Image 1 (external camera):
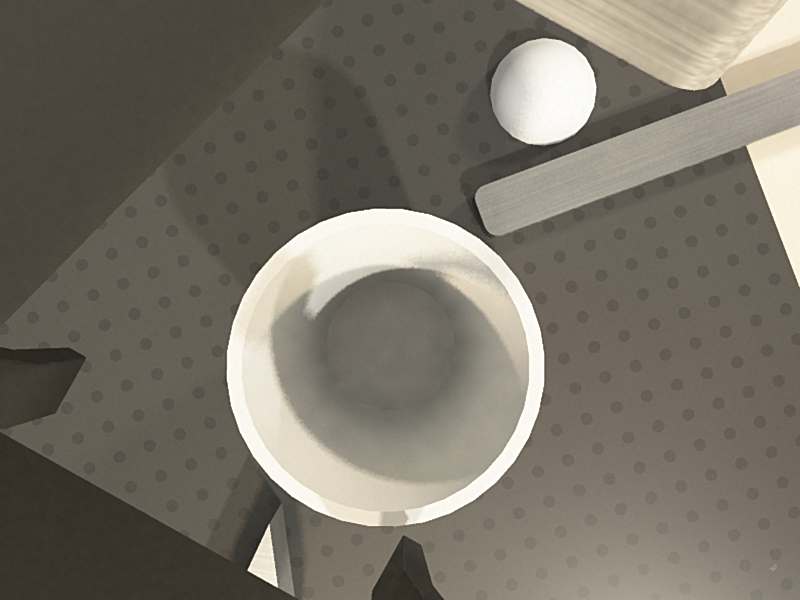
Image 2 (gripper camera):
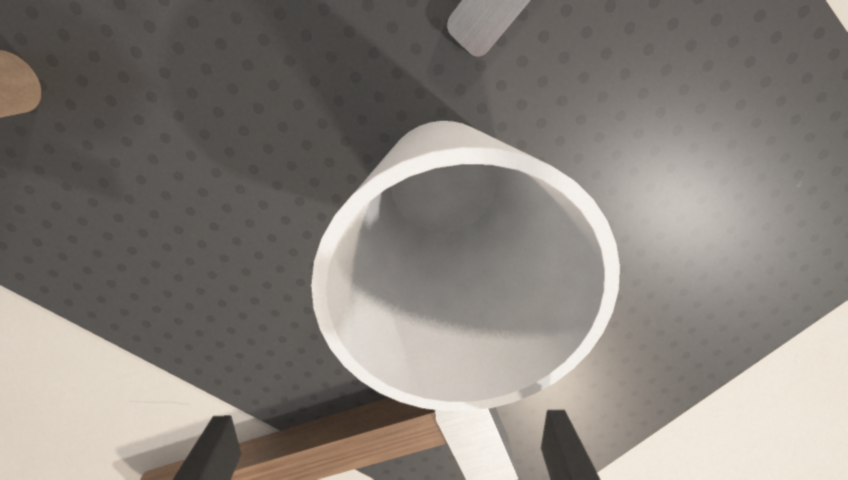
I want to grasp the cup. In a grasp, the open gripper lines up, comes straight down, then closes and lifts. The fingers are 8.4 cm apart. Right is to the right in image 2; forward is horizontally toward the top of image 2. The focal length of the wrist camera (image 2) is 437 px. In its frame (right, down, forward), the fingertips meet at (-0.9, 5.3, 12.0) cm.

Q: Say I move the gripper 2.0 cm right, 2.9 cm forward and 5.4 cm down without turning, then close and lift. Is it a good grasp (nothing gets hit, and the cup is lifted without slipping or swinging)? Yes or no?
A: Yes
